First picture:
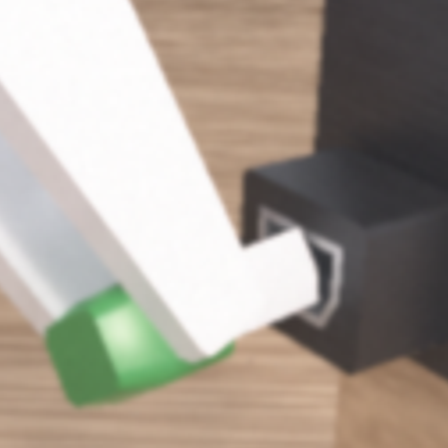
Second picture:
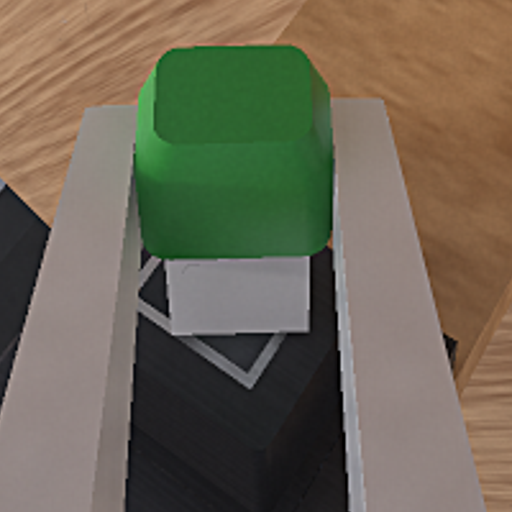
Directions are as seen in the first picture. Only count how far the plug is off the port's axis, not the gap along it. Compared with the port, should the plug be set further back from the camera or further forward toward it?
Further forward
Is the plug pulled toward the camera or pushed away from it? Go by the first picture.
pushed
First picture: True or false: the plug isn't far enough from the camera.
False
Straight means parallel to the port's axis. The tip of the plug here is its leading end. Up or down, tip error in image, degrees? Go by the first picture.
Up 5°
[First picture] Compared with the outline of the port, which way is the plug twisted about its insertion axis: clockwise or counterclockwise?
It's twisted counterclockwise.
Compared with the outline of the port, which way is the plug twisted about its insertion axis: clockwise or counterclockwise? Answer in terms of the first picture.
It's twisted counterclockwise.
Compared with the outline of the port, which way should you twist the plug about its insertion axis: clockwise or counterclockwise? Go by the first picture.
Twist it clockwise.
